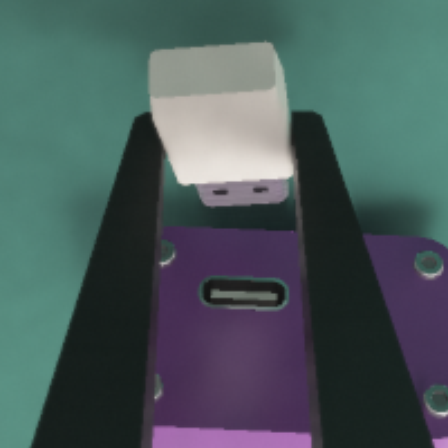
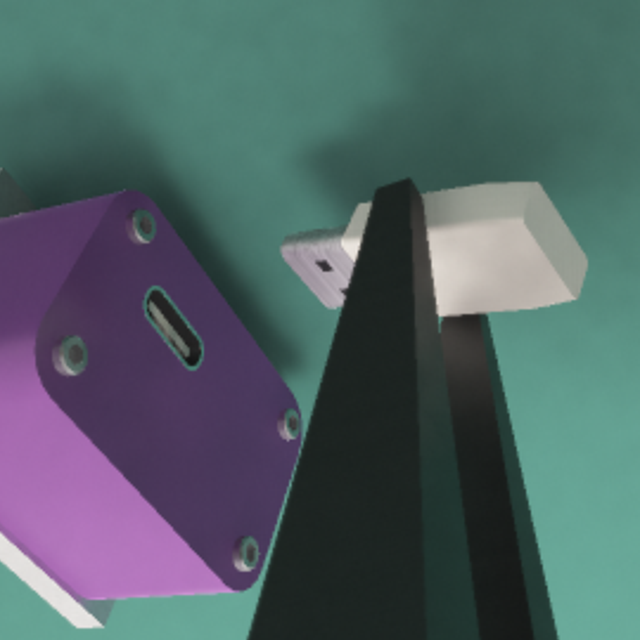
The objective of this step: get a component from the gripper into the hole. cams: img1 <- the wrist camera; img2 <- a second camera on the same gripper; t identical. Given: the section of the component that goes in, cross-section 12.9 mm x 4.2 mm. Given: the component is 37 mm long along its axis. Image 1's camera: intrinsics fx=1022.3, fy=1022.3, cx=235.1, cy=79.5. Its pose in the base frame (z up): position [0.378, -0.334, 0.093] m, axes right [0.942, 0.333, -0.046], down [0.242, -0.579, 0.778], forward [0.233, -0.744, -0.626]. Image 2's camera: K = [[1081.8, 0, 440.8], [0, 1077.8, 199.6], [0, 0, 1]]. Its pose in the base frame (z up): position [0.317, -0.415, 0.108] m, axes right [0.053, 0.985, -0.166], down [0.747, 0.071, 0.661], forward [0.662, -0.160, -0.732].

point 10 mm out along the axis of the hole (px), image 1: (244, 261)

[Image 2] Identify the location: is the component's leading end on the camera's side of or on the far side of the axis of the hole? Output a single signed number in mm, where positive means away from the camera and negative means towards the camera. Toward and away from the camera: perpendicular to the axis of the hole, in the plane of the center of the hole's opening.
4.4

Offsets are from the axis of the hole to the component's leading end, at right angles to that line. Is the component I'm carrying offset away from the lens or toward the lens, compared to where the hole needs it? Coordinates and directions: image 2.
It's offset away from the lens.

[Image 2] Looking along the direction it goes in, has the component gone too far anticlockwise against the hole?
Yes
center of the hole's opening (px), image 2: (174, 328)
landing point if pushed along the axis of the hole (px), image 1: (242, 257)
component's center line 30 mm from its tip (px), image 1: (219, 98)
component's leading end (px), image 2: (309, 271)
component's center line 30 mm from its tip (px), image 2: (503, 248)

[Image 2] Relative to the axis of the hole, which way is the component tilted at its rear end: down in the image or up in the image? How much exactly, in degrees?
down, 2.6 degrees

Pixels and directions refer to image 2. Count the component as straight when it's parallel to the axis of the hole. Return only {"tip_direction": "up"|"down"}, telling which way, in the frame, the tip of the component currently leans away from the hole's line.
{"tip_direction": "up"}
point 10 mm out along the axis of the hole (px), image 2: (236, 318)
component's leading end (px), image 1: (244, 191)
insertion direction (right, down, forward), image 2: [-0.91, 0.18, 0.37]

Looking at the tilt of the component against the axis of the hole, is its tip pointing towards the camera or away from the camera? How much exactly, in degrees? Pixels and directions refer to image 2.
away, 12.0 degrees

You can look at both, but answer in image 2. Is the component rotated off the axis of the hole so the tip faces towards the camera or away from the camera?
away
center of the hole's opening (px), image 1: (243, 292)
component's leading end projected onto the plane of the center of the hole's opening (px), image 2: (188, 292)

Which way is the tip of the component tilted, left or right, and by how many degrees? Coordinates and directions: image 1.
Right, 6.2 degrees
